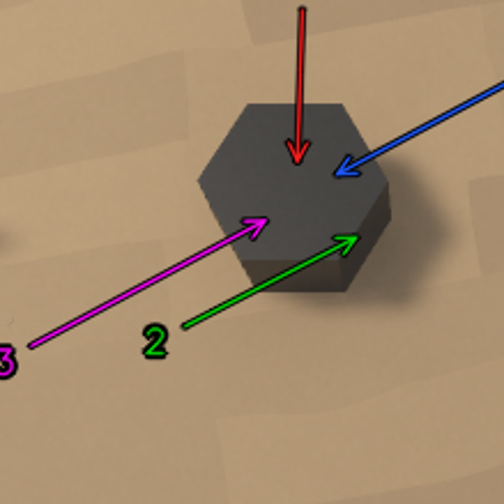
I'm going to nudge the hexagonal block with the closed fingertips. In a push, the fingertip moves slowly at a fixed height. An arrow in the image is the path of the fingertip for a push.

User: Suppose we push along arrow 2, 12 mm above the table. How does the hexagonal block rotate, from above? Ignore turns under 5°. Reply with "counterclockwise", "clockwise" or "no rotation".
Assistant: counterclockwise
